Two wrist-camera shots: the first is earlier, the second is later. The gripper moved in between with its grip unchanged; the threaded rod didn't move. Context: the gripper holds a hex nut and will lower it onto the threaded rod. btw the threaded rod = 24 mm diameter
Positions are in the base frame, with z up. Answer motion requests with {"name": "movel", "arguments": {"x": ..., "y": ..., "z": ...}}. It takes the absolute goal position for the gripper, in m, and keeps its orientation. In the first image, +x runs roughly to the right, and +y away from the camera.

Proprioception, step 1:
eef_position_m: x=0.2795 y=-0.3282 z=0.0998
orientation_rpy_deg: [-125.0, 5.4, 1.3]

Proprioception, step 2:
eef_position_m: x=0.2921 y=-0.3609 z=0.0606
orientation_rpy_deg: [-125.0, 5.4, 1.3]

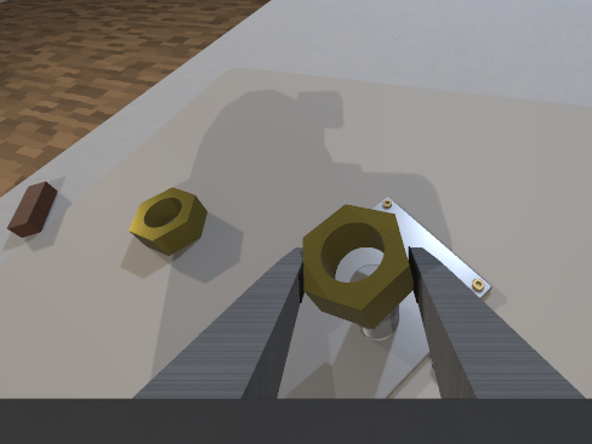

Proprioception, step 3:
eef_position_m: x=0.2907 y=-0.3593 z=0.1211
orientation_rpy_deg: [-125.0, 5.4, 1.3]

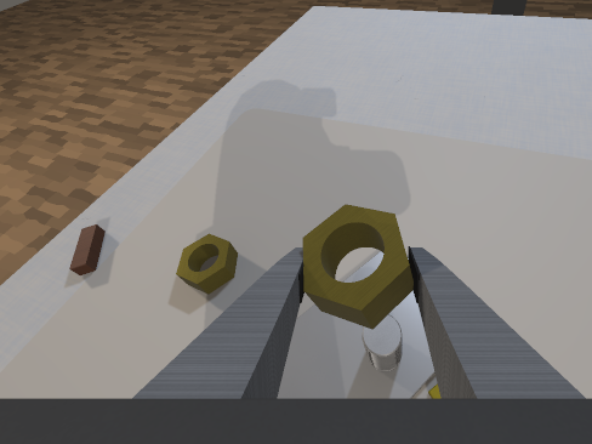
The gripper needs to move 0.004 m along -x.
{"name": "movel", "arguments": {"x": 0.2867, "y": -0.3593, "z": 0.1211}}
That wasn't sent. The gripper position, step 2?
x=0.2921 y=-0.3609 z=0.0606
